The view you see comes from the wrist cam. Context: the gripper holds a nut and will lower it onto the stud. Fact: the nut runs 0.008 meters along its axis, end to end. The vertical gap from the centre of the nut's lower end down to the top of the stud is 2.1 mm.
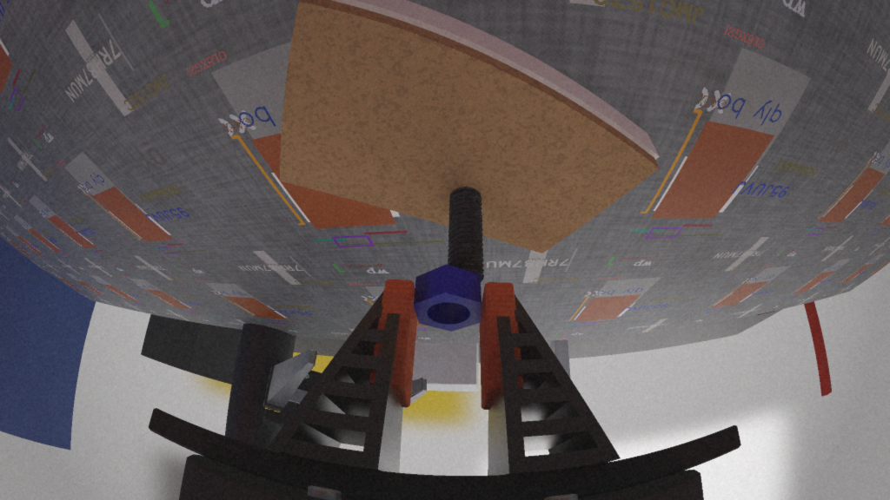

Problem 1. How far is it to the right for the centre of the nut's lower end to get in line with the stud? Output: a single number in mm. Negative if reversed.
4.2

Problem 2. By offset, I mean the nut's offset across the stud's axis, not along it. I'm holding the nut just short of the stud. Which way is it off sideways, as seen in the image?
Left.

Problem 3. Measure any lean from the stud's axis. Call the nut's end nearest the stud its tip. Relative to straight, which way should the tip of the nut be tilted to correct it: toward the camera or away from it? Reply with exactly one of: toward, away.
toward

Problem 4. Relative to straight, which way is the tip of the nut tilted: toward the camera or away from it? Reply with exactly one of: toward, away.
away

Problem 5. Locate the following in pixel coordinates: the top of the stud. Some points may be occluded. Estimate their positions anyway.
(465,278)

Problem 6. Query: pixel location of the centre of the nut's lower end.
(449,285)

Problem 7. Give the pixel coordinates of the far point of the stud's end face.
(465,286)

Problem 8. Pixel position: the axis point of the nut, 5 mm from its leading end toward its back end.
(448,302)

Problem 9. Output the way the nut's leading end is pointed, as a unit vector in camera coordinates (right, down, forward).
[0.03, -0.74, 0.67]

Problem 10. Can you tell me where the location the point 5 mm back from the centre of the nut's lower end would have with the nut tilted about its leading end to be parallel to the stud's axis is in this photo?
(448,303)

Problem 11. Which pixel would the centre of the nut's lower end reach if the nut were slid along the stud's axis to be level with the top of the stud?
(449,278)
